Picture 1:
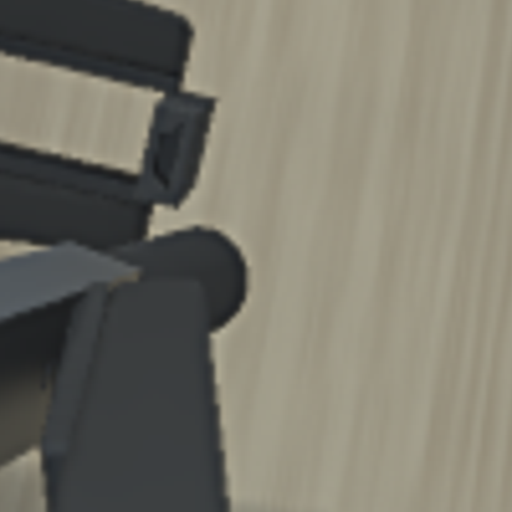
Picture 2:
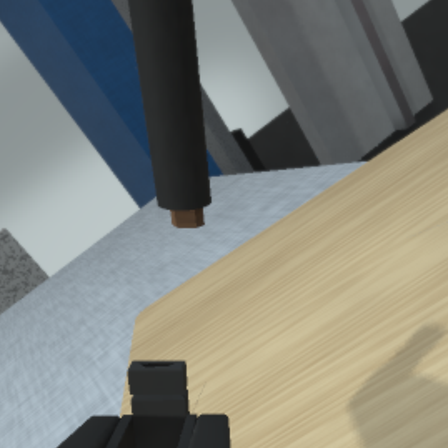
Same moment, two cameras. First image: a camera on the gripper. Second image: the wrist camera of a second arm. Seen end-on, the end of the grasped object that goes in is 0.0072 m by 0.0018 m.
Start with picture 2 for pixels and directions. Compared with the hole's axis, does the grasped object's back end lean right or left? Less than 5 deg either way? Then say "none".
none
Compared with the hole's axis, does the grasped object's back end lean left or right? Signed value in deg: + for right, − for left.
-3
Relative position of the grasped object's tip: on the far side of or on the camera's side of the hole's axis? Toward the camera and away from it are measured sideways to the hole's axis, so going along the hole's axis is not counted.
Far side
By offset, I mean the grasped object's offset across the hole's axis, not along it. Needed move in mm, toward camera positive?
8.6 mm
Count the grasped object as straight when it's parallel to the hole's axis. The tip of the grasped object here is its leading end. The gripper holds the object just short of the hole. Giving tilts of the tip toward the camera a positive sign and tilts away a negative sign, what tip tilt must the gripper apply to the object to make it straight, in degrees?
+9°
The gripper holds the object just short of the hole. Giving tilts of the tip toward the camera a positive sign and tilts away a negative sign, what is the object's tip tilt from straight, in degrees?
-9°
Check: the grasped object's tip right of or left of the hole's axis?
Right
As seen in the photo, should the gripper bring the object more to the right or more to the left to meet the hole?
It should bring it more to the left.
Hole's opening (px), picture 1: (166, 156)
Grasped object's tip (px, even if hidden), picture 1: (209, 275)
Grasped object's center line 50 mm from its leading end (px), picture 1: (56, 339)
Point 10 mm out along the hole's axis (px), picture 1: (155, 165)
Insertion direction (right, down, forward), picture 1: [-0.01, -0.16, 0.99]
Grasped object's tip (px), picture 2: (187, 226)
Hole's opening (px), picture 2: (156, 364)
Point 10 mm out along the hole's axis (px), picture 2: (153, 321)
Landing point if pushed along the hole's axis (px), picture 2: (195, 348)
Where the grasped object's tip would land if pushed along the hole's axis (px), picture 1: (231, 234)
